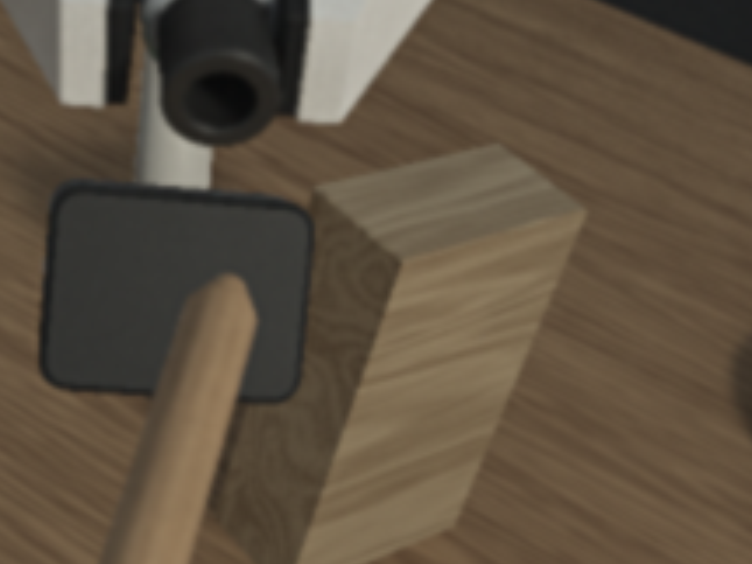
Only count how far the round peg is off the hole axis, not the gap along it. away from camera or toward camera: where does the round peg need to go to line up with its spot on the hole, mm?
away from camera, 1 mm

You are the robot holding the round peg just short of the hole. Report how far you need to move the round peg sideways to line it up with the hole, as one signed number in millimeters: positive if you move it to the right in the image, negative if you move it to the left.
+1 mm

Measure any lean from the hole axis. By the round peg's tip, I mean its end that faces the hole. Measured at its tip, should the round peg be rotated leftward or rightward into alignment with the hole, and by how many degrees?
Leftward, 16.0°
